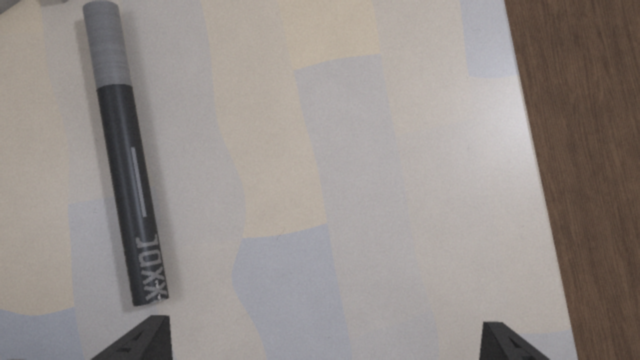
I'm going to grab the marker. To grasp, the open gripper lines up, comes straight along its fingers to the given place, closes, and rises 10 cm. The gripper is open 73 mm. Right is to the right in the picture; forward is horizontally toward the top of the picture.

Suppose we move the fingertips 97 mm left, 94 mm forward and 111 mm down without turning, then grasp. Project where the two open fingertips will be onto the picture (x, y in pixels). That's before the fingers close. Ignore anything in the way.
(40, 80) and (195, 82)

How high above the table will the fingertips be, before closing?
9 mm

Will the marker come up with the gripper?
Yes.

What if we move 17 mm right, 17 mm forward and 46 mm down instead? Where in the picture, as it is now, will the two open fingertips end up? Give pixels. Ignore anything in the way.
(265, 255) and (489, 259)

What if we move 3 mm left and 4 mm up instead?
(155, 345) and (472, 351)

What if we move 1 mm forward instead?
(171, 337) and (479, 343)
